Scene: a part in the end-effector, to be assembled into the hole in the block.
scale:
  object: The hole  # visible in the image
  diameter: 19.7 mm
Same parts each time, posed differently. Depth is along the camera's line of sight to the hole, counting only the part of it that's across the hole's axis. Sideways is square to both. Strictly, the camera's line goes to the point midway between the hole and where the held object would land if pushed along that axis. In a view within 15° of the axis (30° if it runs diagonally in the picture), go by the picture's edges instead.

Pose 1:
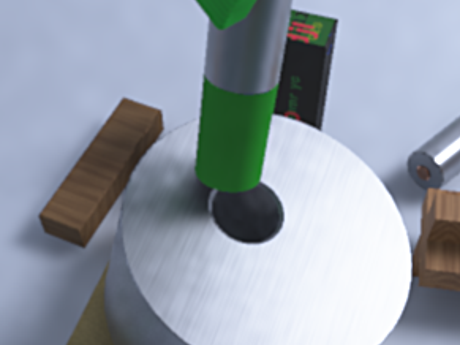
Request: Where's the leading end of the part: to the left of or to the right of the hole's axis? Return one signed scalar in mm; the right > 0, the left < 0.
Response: -9.0
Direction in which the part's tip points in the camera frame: [-0.10, 0.66, 0.74]

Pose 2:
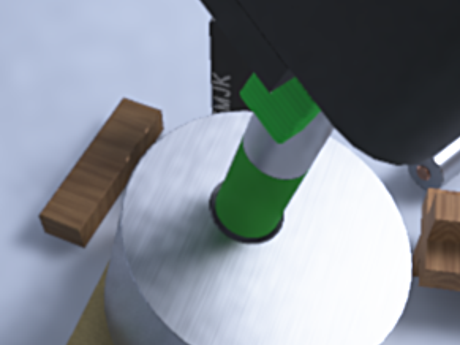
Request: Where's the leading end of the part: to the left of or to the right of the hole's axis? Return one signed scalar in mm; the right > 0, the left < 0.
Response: 0.0
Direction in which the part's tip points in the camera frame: [-0.23, 0.36, 0.90]

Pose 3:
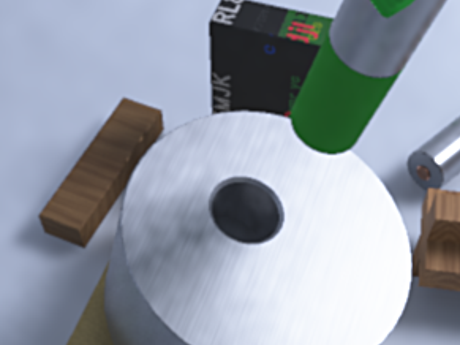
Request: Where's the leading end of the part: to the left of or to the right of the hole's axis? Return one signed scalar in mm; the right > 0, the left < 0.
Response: +7.2
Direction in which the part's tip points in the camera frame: [-0.20, 0.34, 0.92]

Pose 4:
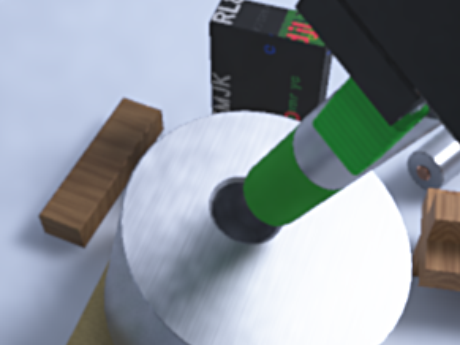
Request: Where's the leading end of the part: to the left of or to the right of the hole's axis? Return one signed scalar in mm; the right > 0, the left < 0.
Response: +4.5
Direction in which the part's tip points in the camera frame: [-0.36, 0.15, 0.92]

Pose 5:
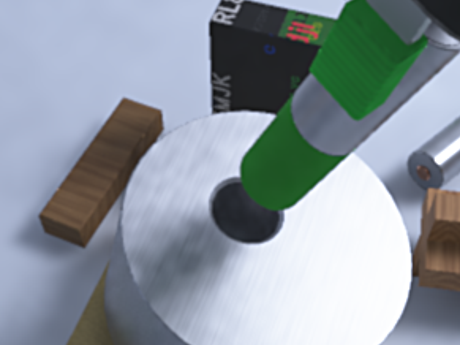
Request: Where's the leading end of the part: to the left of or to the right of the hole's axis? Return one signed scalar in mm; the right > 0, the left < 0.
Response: +1.9
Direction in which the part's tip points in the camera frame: [-0.37, 0.26, 0.89]

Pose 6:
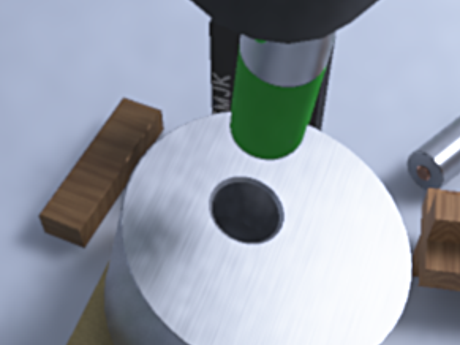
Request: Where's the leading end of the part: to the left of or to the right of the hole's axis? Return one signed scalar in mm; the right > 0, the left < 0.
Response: -4.6
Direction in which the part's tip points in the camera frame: [-0.06, 0.28, 0.96]

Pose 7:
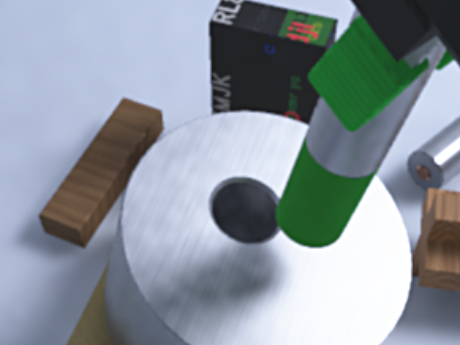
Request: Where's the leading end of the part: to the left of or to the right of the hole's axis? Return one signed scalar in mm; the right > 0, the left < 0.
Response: +15.8
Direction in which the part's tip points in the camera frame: [-0.16, 0.44, 0.89]

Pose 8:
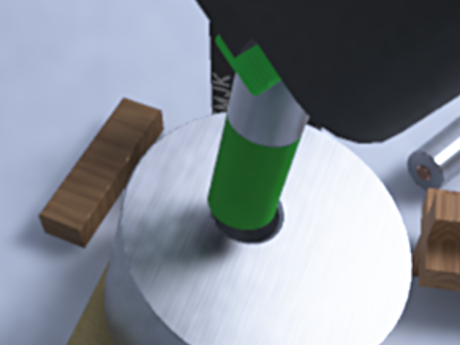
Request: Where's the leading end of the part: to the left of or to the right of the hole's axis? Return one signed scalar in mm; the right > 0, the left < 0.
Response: -2.1
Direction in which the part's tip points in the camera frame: [-0.17, 0.53, 0.83]
